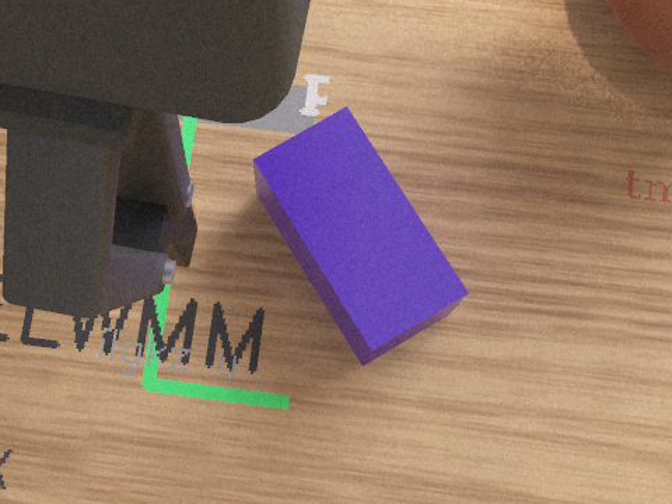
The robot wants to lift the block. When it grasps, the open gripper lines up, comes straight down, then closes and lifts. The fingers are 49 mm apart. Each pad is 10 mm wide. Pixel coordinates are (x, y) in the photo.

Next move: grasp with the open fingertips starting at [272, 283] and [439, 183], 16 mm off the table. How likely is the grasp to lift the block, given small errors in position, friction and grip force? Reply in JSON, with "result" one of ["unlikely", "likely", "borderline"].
{"result": "likely"}
